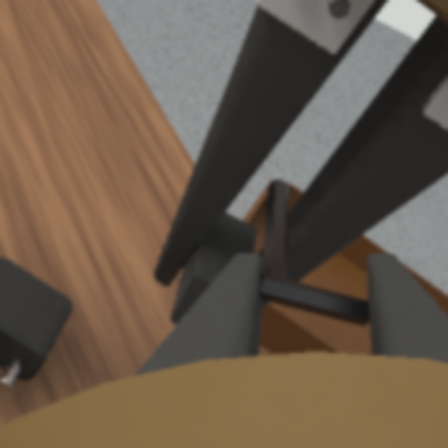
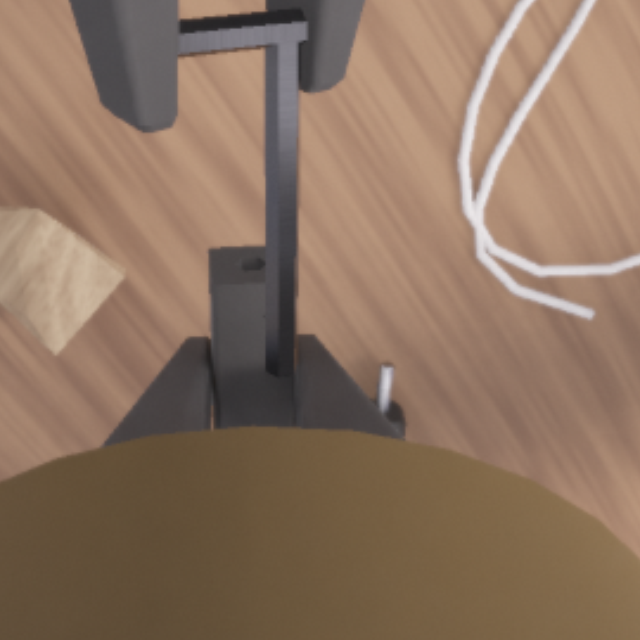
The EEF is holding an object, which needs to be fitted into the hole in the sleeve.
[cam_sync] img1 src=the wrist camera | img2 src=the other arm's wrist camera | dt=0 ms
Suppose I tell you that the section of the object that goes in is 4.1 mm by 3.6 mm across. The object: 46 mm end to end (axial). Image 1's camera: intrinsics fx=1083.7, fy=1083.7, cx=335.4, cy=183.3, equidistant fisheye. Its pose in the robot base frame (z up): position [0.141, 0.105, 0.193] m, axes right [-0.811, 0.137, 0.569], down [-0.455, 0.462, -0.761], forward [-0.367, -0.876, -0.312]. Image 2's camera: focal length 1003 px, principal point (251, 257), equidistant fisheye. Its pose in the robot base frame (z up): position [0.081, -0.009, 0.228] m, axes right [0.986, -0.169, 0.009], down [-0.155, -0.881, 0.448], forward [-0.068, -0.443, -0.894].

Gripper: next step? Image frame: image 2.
Roll the object 12° clockwise, as seen from its back end. Move the object 0.0042 m left and 0.0311 m away from the camera. Then guide it straight in.
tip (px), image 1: (278, 188)
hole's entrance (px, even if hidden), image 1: (208, 312)
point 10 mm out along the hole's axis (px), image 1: (204, 335)
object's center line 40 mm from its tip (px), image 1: (274, 278)
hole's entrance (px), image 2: (251, 263)
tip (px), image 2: (281, 369)
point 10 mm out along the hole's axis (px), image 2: (250, 204)
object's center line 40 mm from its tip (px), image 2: (282, 62)
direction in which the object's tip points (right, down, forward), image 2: [0.01, 0.87, 0.49]
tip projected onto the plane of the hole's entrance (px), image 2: (281, 381)
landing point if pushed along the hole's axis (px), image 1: (278, 184)
